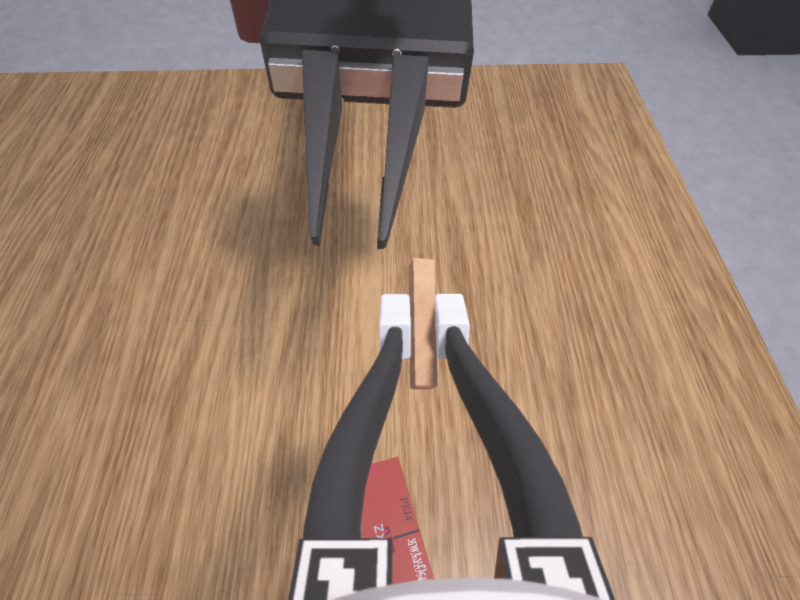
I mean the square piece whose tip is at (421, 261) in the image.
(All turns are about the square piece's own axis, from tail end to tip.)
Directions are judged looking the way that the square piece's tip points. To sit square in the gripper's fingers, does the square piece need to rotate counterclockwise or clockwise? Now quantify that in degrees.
Counterclockwise, 13 degrees
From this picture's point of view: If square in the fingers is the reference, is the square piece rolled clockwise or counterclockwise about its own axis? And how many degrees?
Clockwise, 13 degrees
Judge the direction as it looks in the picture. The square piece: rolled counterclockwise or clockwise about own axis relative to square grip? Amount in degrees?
Clockwise, 13 degrees
